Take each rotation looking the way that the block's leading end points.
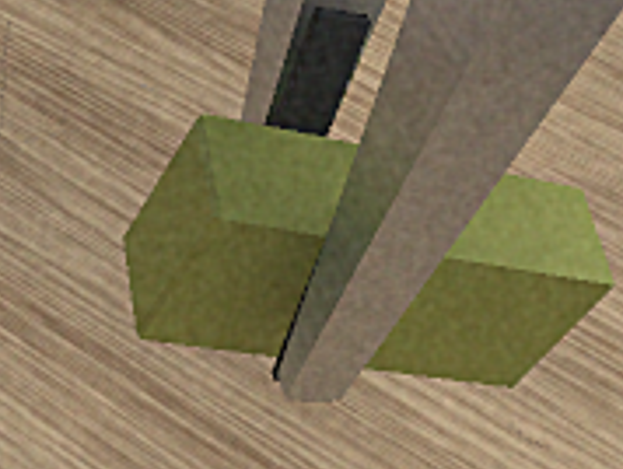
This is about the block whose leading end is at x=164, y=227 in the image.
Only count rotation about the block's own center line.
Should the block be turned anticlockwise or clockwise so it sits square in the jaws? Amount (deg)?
Clockwise, 16 deg
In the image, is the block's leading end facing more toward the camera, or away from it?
Toward
